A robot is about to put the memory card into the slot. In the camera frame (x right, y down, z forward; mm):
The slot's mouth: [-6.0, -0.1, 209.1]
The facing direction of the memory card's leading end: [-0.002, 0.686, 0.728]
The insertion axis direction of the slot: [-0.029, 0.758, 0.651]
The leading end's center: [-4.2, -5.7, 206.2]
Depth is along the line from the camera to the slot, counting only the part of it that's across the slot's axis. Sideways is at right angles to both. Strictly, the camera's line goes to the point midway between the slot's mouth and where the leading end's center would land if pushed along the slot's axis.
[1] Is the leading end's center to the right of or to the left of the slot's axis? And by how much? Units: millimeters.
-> right, 1.7 mm
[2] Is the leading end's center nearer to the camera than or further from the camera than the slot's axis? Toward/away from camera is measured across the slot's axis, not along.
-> further
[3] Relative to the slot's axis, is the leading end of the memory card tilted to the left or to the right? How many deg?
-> right, 1.6°
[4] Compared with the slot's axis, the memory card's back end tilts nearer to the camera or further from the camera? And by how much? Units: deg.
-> nearer, 6.0°
